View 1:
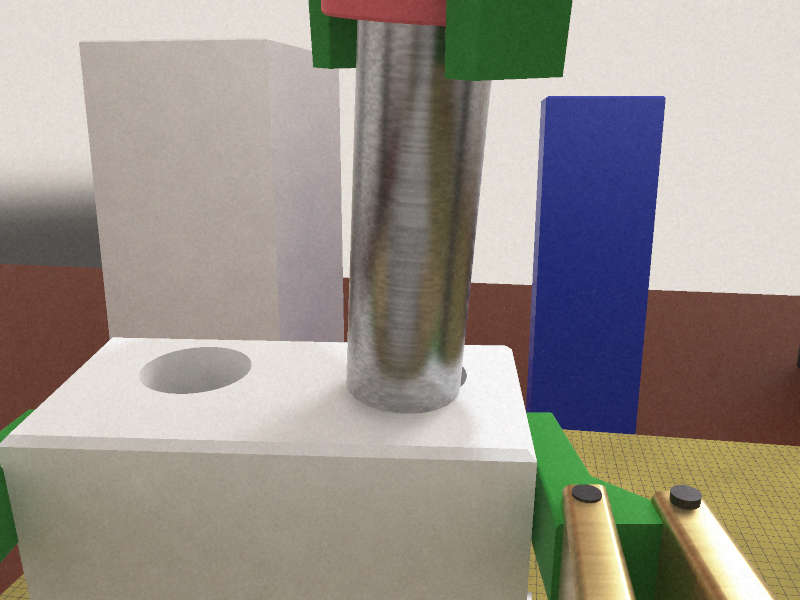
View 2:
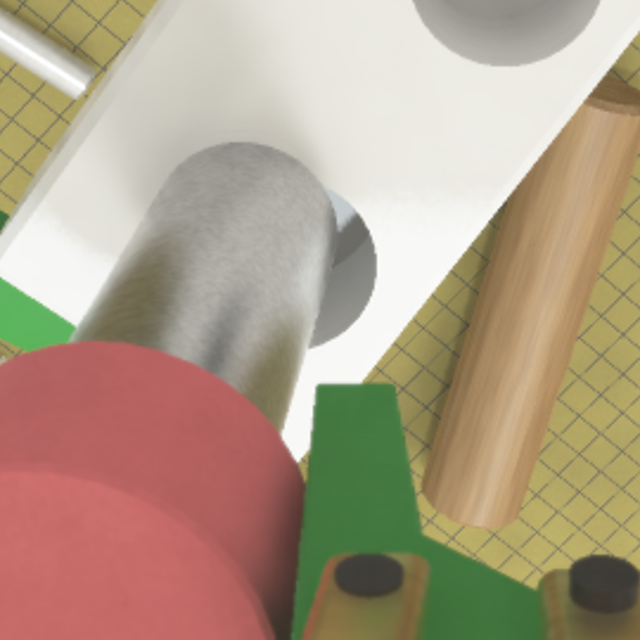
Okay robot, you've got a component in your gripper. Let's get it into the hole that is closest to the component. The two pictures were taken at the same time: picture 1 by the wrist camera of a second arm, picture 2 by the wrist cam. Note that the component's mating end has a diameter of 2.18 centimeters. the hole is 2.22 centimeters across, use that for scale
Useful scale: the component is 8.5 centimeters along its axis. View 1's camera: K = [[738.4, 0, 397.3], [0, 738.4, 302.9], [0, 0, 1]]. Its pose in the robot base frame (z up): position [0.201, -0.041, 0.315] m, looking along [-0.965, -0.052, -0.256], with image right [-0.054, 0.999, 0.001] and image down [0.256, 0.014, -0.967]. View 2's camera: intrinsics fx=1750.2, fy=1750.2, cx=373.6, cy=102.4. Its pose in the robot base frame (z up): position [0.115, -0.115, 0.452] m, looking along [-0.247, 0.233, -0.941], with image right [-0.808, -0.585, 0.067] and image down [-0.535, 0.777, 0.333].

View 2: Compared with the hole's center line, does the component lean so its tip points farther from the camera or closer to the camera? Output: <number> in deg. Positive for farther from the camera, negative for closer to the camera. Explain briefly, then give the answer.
If it were straight, the component would be seen about 21° from end-on
It's seen about 23° from end-on
Its back end leans 23 - 21 = 2° farther from the camera, so its tip points closer to the camera
Answer: -2

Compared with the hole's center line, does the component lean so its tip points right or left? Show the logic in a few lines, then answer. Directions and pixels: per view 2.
Tip at (244, 230)
50 mm back along its center line: (153, 436)
If it were straight, that would be at (199, 430)
The difference has a component of 43.6 px left
At about 11.27 px/mm, that's 43.6 / 11.27 = 3.9 mm
Its back end leans asin(3.9 / 50) = 4° that way, so its tip points right
Answer: right

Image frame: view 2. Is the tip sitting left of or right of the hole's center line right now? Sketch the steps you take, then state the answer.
Tip at (244, 230), hole at (283, 265)
Gap along the axis ≈ 1.1 mm
Pushed straight in, it lands at (245, 227)
Its miss has a component of 44.1 px left
Scale that way ≈ 8.54 px/mm
Offset = 44.1 / 8.54 = 5.2 mm
Answer: left

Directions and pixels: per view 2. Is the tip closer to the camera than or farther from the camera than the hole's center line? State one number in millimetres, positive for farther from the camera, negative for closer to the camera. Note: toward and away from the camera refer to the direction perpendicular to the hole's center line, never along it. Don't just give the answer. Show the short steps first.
View 2: tip at (244, 230), hole at (283, 265)
View 1: tip at (403, 382), hole at (411, 373)
Let g be the gap along the axis, d the offset away from view 2's camera, and s the offset to the right in view 2
s ≈ -5.2 mm
In view 2 it looks -3.3 mm out along the axis: 0.38 g + 0.93 d + 0.03 s = -3.3
In view 1 it looks -1.7 mm out along the axis: 0.9 g + 0.17 d + 0.4 s = -1.7
Solving: g = 1.1 mm, d = -3.9 mm
Answer: -3.9

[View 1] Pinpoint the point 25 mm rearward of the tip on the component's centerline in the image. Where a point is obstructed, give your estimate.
(411, 260)

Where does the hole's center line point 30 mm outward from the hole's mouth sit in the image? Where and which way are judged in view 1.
(412, 227)

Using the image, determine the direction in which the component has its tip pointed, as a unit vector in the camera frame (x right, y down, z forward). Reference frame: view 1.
[-0.05, 0.91, 0.40]

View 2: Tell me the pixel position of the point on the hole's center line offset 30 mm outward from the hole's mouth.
(265, 376)

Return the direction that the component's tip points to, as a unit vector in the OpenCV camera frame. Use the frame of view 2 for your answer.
[0.09, -0.30, 0.95]

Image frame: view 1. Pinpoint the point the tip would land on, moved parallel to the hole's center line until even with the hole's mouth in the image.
(403, 387)

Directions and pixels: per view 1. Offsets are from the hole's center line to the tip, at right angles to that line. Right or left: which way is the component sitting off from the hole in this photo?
left

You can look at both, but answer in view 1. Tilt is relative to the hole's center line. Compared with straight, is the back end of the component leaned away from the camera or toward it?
Toward the camera

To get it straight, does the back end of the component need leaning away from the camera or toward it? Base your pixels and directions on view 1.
Away from the camera
